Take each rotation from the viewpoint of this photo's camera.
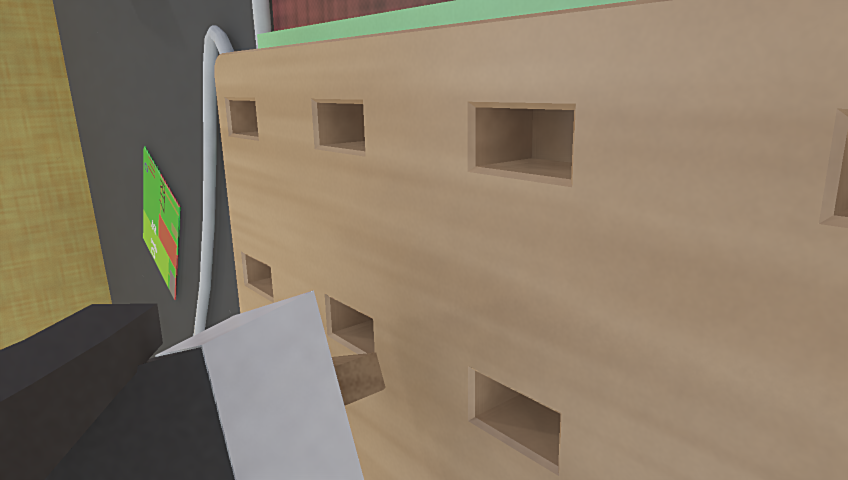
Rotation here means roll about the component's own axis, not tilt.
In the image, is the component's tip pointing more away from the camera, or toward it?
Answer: Away
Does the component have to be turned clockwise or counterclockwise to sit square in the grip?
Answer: Clockwise
